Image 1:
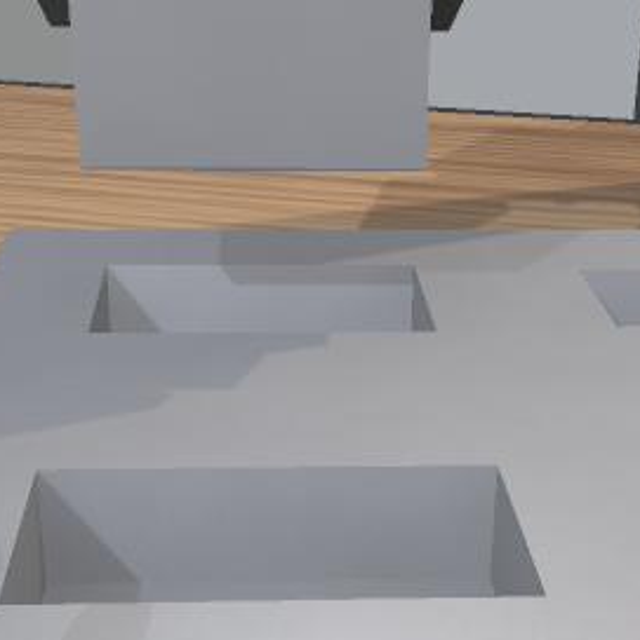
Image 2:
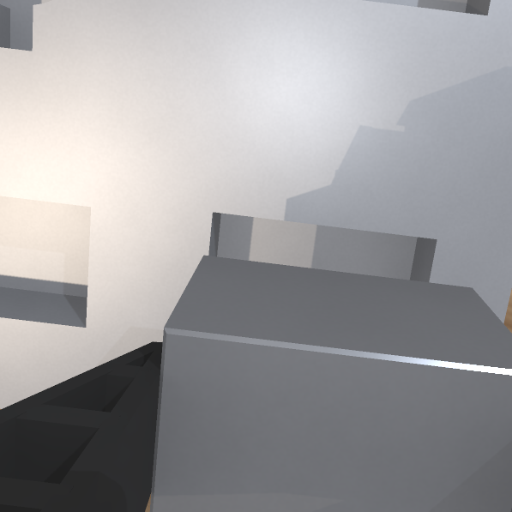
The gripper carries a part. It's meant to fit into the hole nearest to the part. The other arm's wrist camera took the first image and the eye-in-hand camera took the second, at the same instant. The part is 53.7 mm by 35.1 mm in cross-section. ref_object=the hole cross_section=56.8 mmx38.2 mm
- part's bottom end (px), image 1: (253, 147)
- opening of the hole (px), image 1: (262, 296)
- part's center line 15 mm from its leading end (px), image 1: (251, 53)
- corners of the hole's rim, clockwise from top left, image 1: (106, 265), (413, 265), (437, 331), (87, 333)
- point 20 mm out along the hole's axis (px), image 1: (261, 181)
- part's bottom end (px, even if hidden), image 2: (325, 350)
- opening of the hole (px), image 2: (315, 296)
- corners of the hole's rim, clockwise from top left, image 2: (212, 212), (437, 239), (411, 375), (199, 350)
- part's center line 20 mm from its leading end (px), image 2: (333, 414)
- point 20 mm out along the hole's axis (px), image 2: (318, 335)
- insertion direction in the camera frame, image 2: [0.02, -0.19, 0.98]
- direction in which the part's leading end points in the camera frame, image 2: [0.02, -0.20, 0.98]
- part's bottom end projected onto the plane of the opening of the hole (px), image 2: (320, 296)
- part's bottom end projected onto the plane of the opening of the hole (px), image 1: (254, 296)
